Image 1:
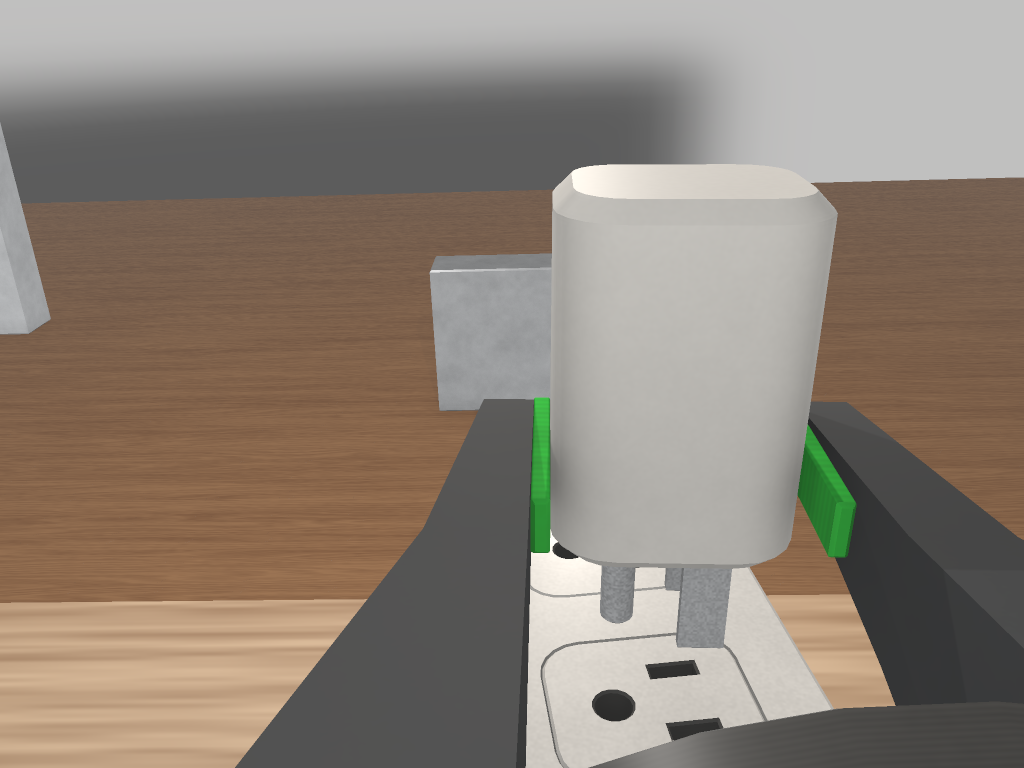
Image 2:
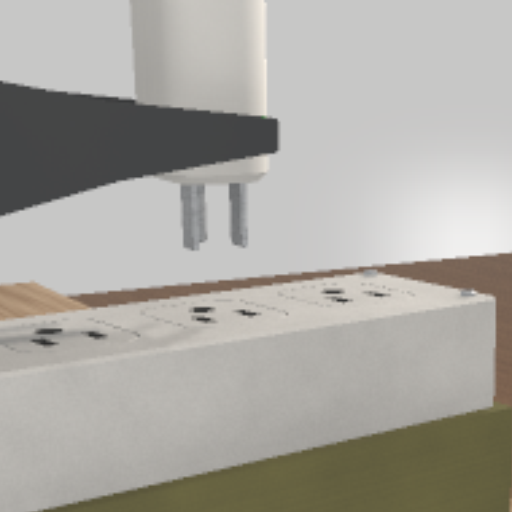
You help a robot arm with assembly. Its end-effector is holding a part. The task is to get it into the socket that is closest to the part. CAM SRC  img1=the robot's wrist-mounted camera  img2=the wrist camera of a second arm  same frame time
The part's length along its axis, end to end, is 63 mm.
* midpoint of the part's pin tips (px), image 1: (656, 615)
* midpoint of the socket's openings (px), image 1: (651, 701)
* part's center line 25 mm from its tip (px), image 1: (667, 465)
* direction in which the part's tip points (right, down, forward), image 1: [0.01, 0.91, 0.40]
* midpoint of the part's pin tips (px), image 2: (207, 244)
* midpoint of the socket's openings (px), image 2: (214, 313)
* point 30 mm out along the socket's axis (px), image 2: (208, 190)
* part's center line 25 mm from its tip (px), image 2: (202, 139)
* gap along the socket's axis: 17.2 mm
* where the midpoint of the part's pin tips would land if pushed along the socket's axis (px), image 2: (210, 313)
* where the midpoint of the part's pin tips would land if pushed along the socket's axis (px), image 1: (652, 706)

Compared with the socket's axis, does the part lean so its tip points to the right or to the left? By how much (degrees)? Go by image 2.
1° left

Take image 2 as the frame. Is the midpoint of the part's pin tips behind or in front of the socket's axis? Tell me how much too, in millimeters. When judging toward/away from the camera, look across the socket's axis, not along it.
0.5 mm in front

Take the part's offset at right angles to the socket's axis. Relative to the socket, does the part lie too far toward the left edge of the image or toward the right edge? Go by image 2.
It lies too far toward the left edge.

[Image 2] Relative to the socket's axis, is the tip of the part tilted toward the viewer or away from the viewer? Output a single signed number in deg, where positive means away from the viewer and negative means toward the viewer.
+1

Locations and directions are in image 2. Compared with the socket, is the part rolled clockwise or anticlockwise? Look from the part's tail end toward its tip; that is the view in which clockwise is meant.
clockwise
